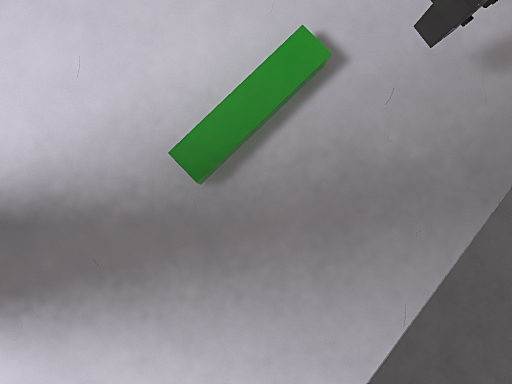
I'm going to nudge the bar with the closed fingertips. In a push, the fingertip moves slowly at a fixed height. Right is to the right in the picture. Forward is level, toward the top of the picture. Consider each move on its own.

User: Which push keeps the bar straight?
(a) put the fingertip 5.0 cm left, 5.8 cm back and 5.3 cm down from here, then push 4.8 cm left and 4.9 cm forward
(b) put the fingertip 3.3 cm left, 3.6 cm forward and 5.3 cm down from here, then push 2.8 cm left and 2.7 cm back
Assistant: (b)

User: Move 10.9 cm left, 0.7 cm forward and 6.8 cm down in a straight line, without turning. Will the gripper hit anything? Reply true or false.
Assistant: true

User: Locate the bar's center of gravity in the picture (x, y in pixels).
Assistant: (250, 106)

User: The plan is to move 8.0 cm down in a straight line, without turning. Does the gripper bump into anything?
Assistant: Yes.

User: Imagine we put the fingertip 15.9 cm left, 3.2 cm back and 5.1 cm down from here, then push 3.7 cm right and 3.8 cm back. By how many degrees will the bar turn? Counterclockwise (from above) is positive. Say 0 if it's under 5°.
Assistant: 26

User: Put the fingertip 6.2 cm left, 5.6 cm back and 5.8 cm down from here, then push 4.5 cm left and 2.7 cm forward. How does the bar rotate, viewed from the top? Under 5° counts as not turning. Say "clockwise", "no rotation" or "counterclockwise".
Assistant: clockwise

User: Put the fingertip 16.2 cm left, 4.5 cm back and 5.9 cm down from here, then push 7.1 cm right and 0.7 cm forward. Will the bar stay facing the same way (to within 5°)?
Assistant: No
